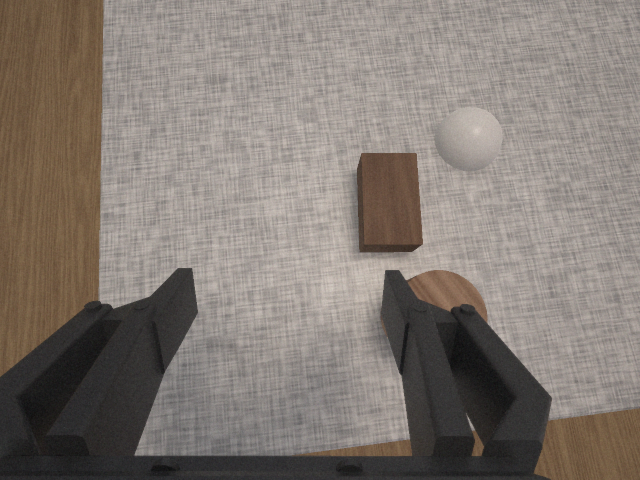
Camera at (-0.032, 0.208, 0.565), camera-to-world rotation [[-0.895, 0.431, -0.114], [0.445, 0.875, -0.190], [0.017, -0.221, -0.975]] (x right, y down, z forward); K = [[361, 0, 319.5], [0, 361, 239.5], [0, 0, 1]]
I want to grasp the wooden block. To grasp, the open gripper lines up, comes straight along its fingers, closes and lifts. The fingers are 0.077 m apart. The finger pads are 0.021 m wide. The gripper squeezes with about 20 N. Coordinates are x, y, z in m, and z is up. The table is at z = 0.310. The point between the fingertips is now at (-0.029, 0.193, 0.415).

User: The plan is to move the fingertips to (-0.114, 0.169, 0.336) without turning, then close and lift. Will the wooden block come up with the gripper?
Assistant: Yes.

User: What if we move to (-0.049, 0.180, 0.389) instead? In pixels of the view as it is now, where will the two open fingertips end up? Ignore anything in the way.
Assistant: (240, 253) and (396, 255)

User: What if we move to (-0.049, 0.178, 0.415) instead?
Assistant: (226, 238) and (407, 240)

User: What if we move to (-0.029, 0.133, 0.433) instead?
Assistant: (123, 150) and (319, 153)

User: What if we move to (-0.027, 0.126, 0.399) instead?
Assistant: (149, 170) and (307, 172)

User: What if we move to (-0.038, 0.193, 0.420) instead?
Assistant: (213, 280) and (405, 282)

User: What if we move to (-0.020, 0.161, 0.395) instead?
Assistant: (166, 243) and (326, 245)

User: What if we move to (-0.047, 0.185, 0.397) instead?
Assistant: (237, 261) and (400, 263)

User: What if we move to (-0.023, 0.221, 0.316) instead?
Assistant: (250, 345) and (367, 346)
